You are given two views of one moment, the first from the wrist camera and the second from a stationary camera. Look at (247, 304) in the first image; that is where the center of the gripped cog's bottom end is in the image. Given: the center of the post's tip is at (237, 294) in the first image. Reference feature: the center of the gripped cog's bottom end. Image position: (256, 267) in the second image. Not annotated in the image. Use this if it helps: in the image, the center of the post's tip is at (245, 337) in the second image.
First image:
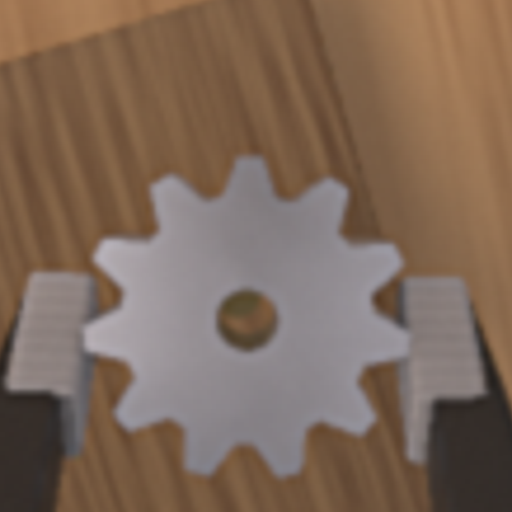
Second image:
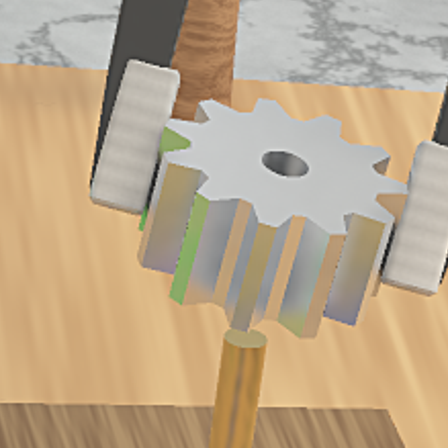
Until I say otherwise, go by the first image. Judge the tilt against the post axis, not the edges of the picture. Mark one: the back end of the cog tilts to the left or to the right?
left
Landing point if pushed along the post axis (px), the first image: (236, 288)
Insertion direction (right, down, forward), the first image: [-0.09, 0.03, 1.00]
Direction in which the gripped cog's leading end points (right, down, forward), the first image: [0.03, 0.12, 0.99]
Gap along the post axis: 12.2 mm
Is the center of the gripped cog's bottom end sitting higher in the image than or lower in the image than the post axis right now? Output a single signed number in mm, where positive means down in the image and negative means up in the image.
-0.8
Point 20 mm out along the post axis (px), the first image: (255, 322)
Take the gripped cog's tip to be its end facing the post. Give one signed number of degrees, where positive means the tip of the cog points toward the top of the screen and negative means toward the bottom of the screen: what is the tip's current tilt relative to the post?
-4.9
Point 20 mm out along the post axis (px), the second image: (262, 217)
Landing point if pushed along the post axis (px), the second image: (245, 340)
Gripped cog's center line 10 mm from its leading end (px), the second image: (272, 210)
